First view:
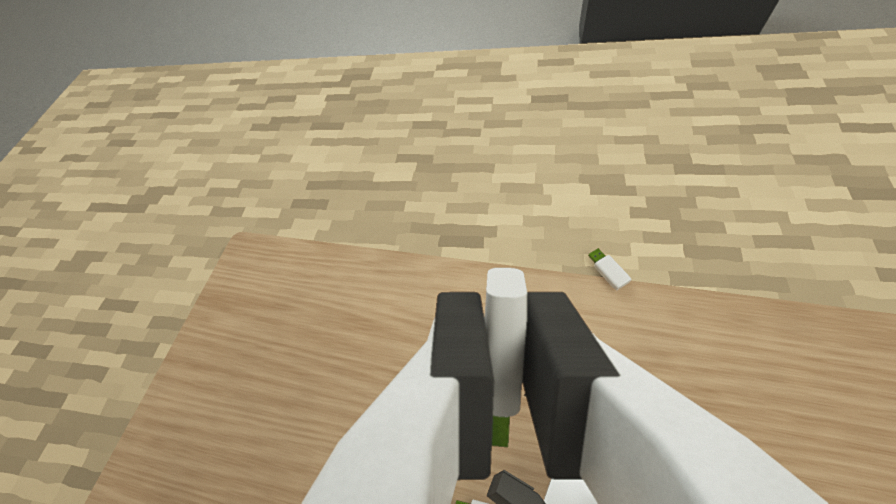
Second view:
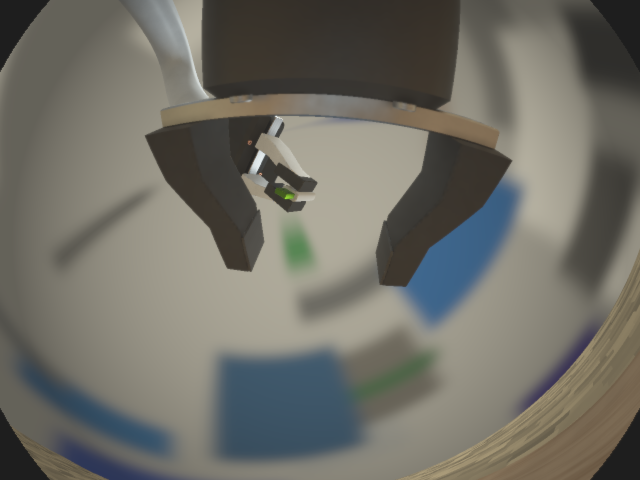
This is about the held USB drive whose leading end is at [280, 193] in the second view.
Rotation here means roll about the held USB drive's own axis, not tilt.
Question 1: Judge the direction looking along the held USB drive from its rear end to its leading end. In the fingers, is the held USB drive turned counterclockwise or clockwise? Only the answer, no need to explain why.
clockwise

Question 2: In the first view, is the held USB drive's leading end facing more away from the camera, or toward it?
away

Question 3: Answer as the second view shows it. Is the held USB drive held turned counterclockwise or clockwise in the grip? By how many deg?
6.3 degrees counterclockwise

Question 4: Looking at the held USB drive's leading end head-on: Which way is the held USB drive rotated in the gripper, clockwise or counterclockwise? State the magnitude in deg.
6.3 degrees counterclockwise
